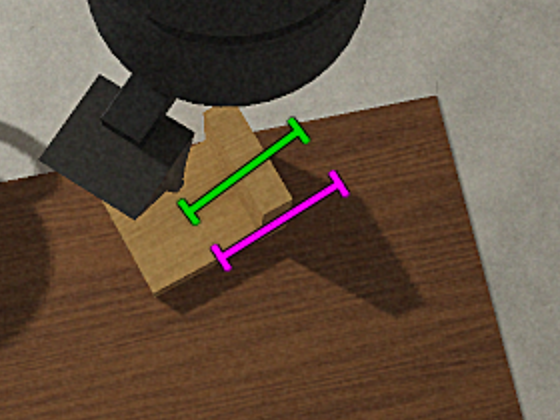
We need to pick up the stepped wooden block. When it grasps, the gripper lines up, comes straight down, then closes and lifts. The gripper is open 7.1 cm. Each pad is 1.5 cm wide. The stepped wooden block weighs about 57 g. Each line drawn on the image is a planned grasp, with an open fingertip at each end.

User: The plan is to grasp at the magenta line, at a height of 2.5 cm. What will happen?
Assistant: It's held firmly, and lifts cleanly.
